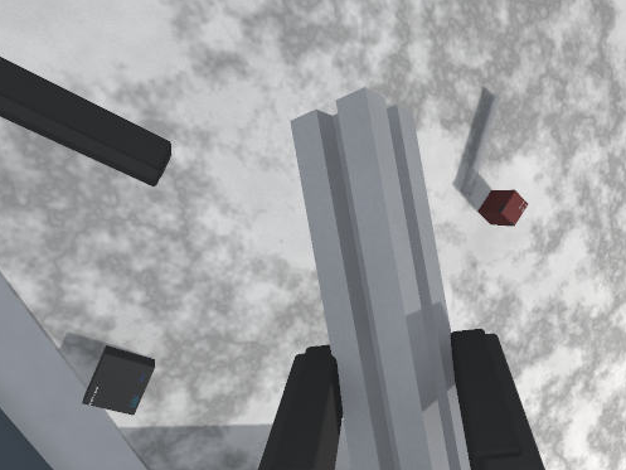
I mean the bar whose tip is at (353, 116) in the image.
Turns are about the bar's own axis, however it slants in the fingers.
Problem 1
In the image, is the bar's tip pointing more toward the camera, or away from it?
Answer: away

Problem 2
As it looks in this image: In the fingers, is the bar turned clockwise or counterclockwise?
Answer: counterclockwise

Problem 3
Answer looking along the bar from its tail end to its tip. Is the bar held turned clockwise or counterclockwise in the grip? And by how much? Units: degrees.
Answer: 28 degrees counterclockwise

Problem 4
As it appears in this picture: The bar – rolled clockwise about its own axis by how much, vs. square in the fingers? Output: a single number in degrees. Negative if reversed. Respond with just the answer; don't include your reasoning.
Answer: -28
